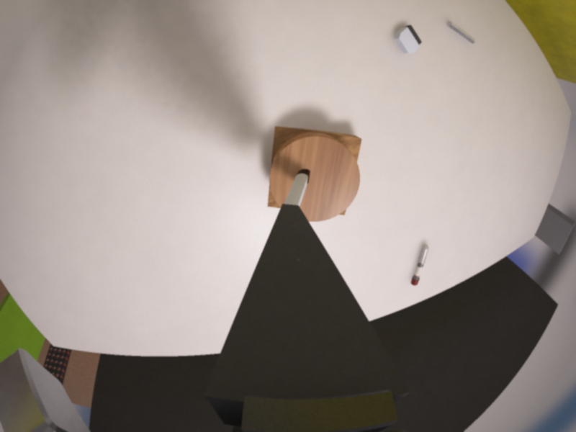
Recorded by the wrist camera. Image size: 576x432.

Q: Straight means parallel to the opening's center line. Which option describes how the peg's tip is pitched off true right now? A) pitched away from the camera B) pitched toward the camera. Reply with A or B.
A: B
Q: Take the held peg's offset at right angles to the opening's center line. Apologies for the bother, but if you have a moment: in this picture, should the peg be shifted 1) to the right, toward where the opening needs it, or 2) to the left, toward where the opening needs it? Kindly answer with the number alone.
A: 1
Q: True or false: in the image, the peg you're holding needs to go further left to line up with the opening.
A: False
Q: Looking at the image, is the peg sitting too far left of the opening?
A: Yes
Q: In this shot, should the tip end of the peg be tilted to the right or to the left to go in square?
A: It should be tilted to the left.
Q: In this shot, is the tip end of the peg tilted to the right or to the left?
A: It's tilted to the right.
